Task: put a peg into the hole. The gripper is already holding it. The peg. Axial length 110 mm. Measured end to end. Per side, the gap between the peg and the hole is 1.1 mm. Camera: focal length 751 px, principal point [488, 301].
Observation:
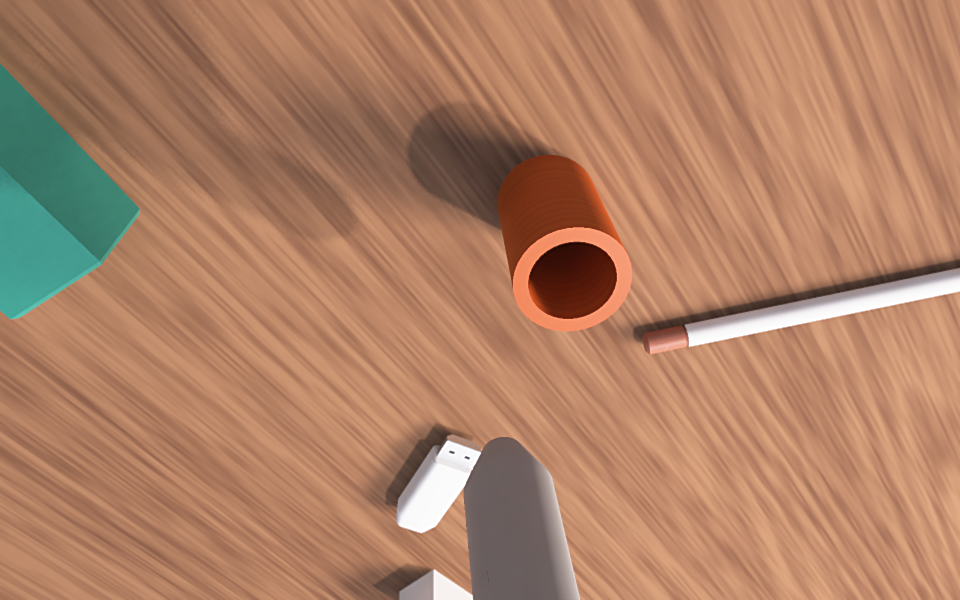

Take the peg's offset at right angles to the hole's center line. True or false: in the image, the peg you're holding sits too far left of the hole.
True
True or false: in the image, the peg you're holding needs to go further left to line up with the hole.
False
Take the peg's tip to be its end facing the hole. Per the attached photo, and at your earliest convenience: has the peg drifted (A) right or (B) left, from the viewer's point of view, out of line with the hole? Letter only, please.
B
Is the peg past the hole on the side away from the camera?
Yes
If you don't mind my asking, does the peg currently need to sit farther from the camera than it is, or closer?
closer
